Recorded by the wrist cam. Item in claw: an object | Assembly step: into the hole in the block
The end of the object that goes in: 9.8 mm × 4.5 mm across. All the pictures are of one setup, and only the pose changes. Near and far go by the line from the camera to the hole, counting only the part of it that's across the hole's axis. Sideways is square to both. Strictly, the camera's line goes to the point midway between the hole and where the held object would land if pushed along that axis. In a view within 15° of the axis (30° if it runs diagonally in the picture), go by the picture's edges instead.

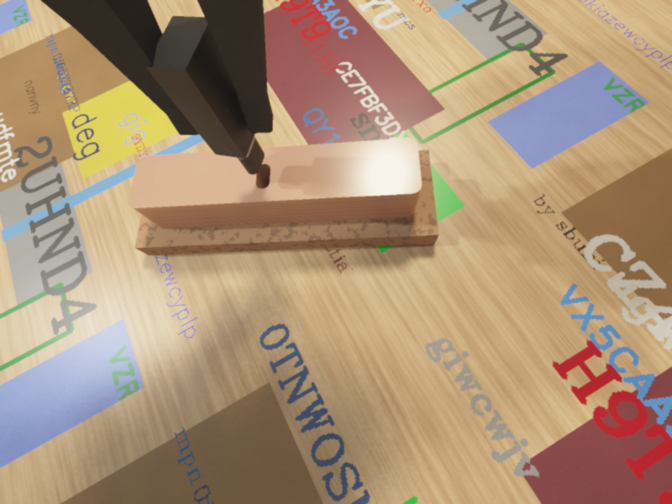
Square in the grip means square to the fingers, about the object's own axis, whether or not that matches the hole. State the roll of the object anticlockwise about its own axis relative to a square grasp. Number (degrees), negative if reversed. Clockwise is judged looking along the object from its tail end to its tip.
-17

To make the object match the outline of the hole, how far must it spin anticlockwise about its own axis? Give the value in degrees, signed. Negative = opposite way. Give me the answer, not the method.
15
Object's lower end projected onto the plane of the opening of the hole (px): (263, 176)

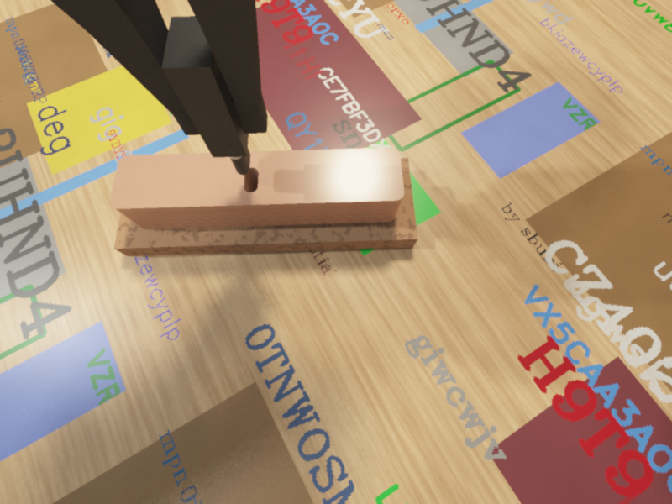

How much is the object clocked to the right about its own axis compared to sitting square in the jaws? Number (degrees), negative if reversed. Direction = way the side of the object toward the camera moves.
0

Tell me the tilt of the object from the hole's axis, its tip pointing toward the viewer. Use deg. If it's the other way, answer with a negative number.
0

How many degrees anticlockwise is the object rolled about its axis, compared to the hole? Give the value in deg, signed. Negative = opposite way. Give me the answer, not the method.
0
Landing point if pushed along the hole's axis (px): (251, 179)
